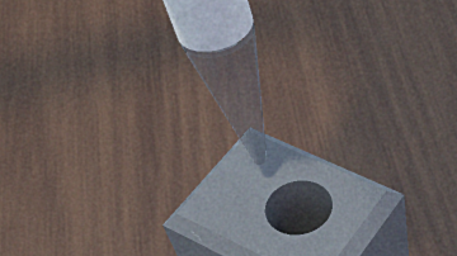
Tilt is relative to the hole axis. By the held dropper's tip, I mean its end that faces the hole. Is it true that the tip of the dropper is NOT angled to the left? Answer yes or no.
yes
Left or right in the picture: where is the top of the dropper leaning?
Left
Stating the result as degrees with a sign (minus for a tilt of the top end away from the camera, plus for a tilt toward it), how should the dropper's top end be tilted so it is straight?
+6°
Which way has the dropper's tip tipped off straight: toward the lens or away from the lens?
Toward the lens, by 6°.
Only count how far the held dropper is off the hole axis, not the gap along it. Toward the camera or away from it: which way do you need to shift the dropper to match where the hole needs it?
Toward
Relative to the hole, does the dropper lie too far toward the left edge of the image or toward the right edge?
It lies too far toward the left edge.
